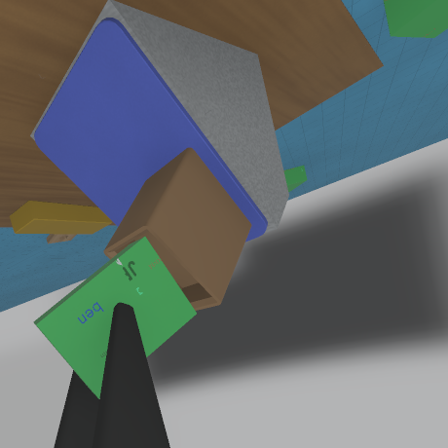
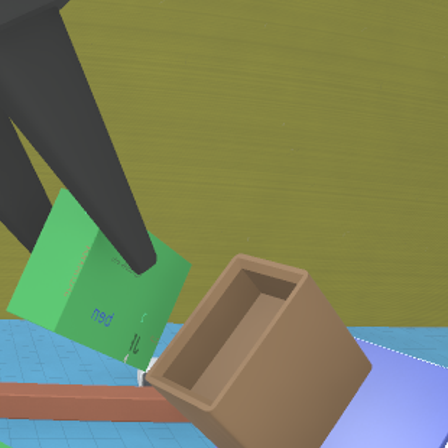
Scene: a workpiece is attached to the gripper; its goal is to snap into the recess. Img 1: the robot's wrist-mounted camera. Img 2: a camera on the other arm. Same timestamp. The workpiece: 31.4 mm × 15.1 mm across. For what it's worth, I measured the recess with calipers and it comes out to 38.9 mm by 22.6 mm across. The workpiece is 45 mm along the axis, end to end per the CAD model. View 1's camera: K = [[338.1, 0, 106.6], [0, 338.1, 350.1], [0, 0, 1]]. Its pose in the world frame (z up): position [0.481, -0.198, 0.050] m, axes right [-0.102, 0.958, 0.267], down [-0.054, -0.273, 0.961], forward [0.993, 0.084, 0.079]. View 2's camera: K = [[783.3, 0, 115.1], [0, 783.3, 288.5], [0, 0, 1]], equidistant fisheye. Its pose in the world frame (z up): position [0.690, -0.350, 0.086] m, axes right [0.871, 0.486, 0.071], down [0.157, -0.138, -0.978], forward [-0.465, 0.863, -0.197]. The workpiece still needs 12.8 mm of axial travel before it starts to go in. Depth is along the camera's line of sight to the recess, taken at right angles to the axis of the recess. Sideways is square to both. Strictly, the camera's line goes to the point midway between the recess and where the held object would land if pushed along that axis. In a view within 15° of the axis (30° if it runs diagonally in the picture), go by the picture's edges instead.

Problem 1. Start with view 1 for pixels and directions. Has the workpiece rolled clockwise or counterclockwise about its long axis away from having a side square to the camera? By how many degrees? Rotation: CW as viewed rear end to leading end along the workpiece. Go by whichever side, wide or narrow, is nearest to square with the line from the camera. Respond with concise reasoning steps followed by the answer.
Across its leading end, its midline runs from (137, 240) to (186, 312)
Square to the camera, that would run from (134, 242) to (190, 312)
So it's rolled about 12° clockwise
=> Clockwise, 12 deg
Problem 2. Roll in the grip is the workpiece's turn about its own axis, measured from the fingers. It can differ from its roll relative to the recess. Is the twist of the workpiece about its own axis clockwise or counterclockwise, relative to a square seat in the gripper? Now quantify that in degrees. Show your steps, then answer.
Across its leading end, its midline runs from (137, 240) to (186, 312)
Square in the fingers, that would run from (133, 244) to (192, 311)
So it's rolled about 19° clockwise
=> Clockwise, 19 deg
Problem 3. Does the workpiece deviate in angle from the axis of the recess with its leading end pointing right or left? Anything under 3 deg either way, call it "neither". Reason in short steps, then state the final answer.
Leading end at (162, 277)
30 mm back along its center line: (98, 332)
If it were straight, that would be at (128, 348)
The difference has a component of 35.0 px left
At about 3.02 px/mm, that's 35.0 / 3.02 = 11.6 mm
Its rear end leans asin(11.6 / 30) = 23° that way, so its leading end points right
=> Right
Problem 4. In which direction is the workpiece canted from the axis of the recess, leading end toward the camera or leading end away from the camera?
Toward
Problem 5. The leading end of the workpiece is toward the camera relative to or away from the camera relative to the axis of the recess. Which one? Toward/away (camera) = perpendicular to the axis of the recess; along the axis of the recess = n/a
Toward
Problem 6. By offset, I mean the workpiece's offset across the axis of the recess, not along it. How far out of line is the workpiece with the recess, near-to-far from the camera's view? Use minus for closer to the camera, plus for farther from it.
-17.8 mm
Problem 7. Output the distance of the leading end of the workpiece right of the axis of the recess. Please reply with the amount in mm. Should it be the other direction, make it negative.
0.5
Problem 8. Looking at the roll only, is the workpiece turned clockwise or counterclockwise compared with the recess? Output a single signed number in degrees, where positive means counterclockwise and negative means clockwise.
5
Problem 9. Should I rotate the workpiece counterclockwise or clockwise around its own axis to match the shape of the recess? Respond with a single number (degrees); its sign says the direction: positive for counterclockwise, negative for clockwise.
-5
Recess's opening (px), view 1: (161, 277)
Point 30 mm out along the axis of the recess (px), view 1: (132, 336)
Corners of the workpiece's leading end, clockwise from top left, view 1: (129, 244), (145, 235), (197, 313), (176, 312)
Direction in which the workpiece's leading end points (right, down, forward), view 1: [0.76, -0.64, 0.13]
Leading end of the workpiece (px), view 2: (146, 309)
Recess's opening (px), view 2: (225, 326)
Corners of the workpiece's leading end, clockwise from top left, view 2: (147, 249), (192, 264), (145, 372), (102, 353)
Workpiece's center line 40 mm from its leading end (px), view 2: (67, 263)
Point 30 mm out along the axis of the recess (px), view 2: (163, 256)
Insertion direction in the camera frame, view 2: [0.59, 0.60, 0.54]
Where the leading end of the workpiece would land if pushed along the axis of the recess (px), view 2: (172, 336)
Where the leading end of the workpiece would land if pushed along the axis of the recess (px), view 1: (175, 251)
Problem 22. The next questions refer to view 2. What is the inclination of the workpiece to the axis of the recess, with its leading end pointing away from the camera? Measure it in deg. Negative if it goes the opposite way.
24
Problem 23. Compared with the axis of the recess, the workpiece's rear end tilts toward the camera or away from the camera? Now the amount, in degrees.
Toward, 24 deg
